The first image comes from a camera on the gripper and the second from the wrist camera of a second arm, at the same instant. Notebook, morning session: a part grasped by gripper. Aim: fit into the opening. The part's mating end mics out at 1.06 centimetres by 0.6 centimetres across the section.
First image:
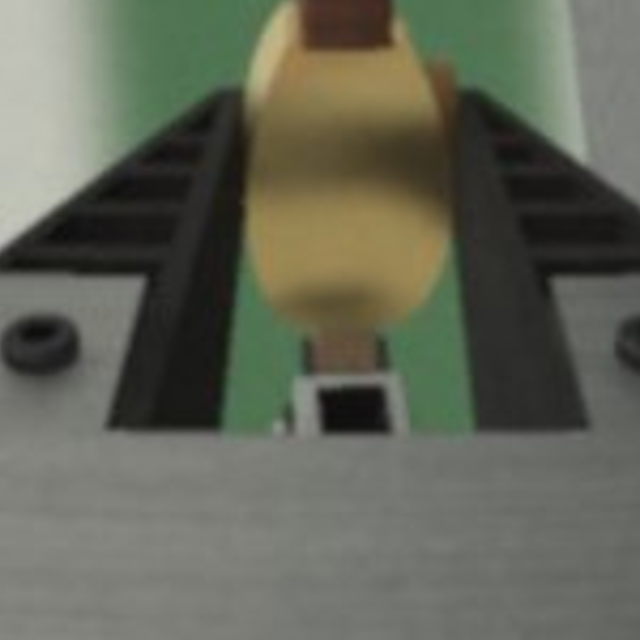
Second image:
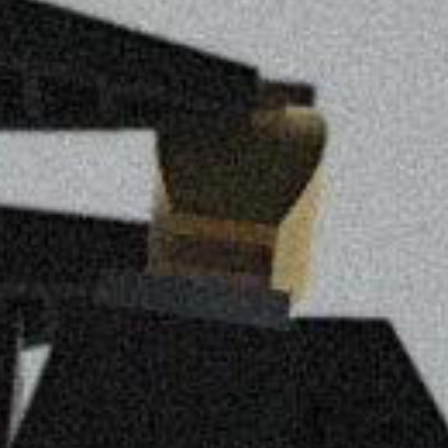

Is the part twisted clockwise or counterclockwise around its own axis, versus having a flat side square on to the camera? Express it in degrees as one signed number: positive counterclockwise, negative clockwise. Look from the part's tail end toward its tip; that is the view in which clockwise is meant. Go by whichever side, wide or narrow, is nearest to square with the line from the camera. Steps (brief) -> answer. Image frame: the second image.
Across its tip, its midline runs from (166, 286) to (265, 300)
Square to the camera, that would run from (166, 282) to (265, 304)
So it's rolled about 5° clockwise
Answer: -5

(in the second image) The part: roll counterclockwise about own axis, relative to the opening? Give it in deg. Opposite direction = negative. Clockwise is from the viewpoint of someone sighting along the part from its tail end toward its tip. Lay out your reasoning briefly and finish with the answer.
Across its tip, its midline runs from (166, 286) to (265, 300)
Matched to the opening, that would run from (166, 286) to (265, 300)
So it's rolled about 0°
Answer: 0

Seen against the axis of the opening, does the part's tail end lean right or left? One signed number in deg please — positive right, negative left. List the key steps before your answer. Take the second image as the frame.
Tip at (215, 293)
30 mm back along its center line: (241, 162)
If it were straight, that would be at (240, 161)
The difference has a component of 1.1 px right
At about 8.11 px/mm, that's 1.1 / 8.11 = 0.1 mm
Its tail end leans asin(0.1 / 30) = 0° that way
Answer: 0

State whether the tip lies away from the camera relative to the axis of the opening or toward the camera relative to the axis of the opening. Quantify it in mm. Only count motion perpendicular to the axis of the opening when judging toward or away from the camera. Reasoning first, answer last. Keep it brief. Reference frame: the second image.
The second image: tip at (215, 293), opening at (192, 332)
The first image: tip at (342, 345), opening at (355, 418)
Let g be the gap along the axis, d the offset away from the second image's camera, and s the offset to the right in the second image
s ≈ 1.4 mm
In the second image it looks 4.3 mm out along the axis: 0.59 g - 0.81 d + 0.01 s = 4.3
In the first image it looks -1.4 mm across the axis (right is positive): -0.98 d - 0.19 s = -1.4
Solving: g = 8.9 mm, d = 1.2 mm
Answer: away, 1.2 mm
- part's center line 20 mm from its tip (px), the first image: (342, 177)
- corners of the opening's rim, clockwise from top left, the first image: (317, 387), (383, 384), (395, 451), (324, 454)
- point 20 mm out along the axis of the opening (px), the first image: (356, 261)
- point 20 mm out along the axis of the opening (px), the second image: (215, 226)
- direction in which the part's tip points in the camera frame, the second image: [-0.26, 0.42, -0.87]
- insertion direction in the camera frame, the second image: [-0.25, 0.43, -0.87]
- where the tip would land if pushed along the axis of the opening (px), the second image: (205, 345)
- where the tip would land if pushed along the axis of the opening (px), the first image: (342, 411)
